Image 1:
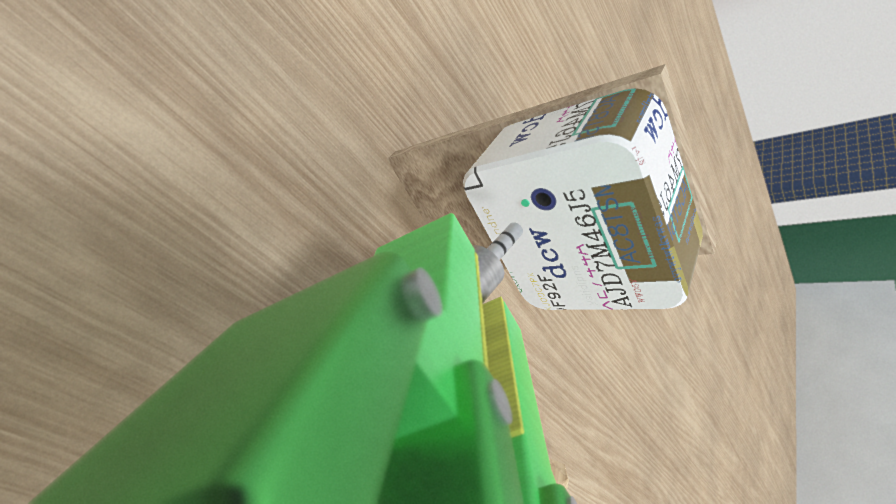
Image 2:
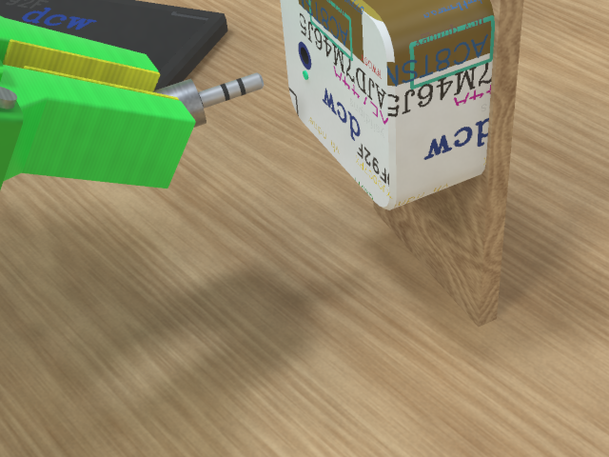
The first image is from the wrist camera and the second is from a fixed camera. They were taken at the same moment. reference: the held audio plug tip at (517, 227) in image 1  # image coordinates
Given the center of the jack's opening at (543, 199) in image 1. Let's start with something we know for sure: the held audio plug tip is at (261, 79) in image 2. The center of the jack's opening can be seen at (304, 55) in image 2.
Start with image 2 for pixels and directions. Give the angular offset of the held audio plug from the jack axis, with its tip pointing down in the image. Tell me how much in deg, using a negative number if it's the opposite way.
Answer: 0
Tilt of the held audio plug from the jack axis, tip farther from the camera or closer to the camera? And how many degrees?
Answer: 7° closer
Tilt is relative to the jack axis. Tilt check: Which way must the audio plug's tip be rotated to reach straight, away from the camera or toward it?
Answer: The tip must be rotated 7° away from the camera.
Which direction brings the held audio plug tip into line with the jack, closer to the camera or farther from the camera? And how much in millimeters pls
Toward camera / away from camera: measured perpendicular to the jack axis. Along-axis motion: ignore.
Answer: 1 mm closer
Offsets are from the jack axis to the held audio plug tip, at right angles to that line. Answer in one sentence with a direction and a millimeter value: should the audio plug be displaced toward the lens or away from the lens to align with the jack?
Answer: It should be displaced 1 mm toward the lens.
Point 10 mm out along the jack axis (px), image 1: (526, 226)
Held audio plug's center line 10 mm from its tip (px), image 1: (493, 253)
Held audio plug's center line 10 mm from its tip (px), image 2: (216, 95)
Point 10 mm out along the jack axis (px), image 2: (261, 69)
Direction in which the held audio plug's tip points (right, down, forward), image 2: [0.92, -0.34, 0.17]
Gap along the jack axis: 10 mm
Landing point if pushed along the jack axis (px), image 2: (305, 65)
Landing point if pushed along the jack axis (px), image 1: (534, 200)
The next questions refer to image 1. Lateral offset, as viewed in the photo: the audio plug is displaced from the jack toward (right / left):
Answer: Left
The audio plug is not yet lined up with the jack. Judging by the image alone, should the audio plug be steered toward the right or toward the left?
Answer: Toward the right
